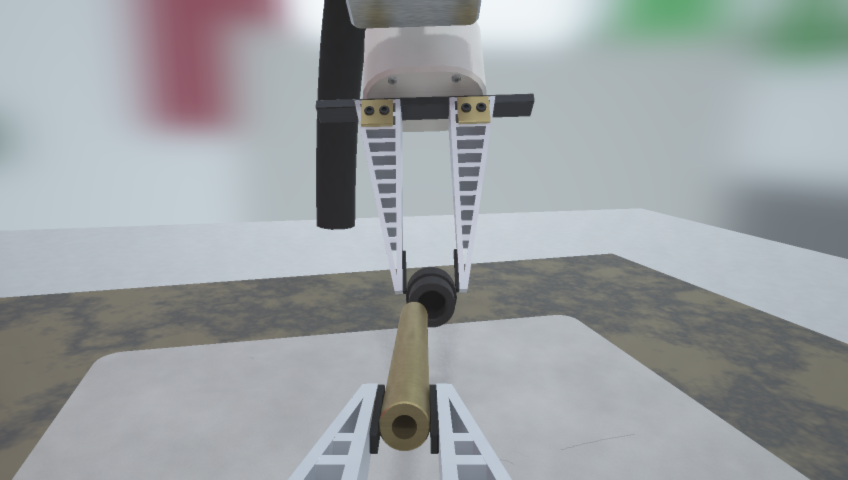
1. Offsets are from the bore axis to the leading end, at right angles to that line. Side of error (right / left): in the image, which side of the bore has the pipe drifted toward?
Left
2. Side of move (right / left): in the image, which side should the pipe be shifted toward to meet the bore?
Right
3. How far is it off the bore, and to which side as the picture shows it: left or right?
7.6 mm to the left
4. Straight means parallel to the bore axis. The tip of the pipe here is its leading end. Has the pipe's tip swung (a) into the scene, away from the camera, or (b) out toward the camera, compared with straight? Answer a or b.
a
